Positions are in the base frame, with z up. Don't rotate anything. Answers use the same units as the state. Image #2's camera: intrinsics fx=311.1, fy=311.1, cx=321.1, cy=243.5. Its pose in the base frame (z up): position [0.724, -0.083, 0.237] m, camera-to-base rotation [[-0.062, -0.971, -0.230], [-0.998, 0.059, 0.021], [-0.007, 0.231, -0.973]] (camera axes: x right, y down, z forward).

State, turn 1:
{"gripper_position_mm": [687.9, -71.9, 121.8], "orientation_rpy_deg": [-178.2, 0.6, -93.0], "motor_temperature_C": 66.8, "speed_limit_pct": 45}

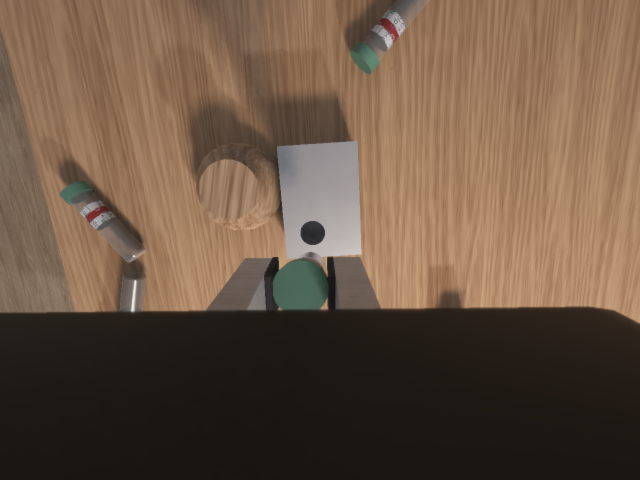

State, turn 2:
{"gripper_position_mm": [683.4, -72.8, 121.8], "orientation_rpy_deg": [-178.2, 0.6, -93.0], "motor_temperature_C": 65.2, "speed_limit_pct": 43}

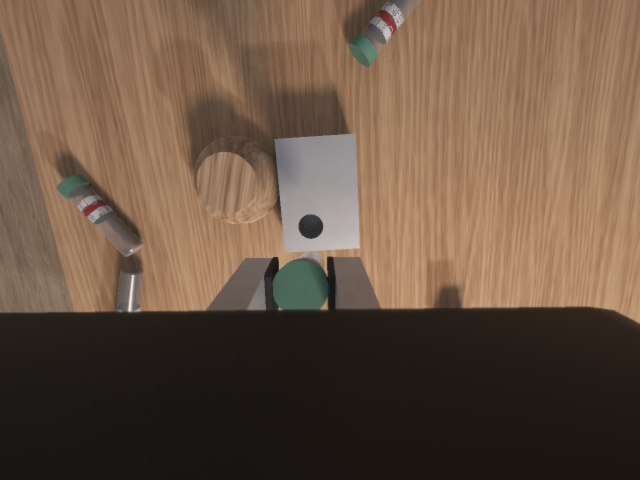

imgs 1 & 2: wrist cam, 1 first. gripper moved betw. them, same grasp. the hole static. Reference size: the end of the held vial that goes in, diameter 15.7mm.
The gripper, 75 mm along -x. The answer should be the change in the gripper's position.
[-75.0, 0.0, 0.0]
